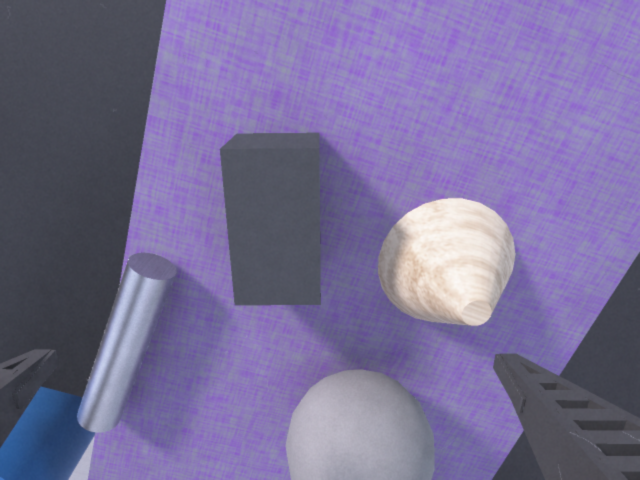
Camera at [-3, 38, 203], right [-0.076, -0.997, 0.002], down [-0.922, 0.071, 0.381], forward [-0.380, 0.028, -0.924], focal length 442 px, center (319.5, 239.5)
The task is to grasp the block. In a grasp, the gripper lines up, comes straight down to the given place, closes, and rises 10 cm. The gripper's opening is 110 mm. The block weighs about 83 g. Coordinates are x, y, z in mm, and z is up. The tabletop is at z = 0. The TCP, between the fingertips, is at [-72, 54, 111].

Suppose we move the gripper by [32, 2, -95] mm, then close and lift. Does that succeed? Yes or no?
Yes
